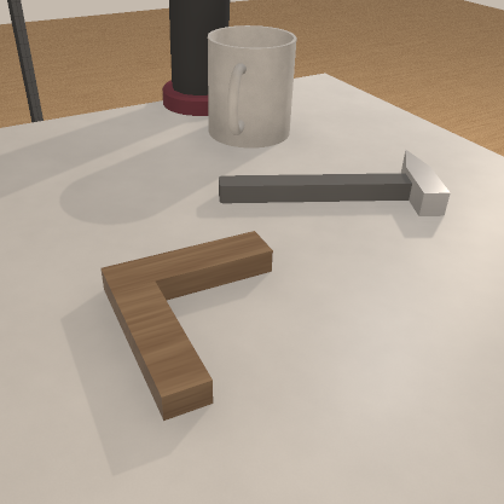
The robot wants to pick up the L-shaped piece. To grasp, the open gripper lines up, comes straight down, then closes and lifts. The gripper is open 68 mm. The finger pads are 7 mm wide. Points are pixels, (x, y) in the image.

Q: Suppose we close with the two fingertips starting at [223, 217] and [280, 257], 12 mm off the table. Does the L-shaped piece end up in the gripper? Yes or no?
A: No
